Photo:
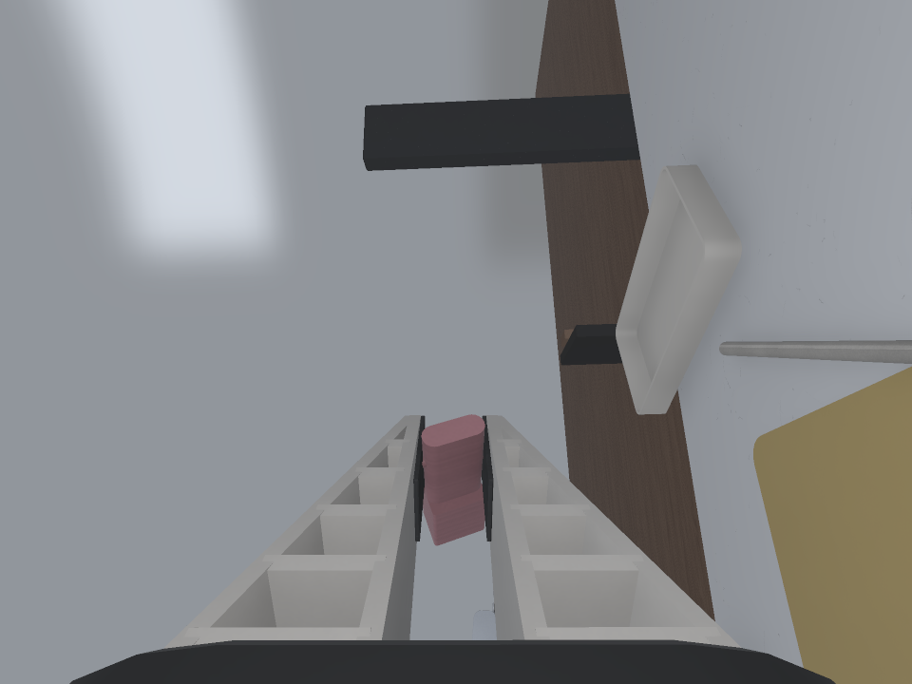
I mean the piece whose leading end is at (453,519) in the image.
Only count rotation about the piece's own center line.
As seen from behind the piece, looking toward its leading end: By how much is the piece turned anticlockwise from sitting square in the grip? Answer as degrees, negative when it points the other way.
+20
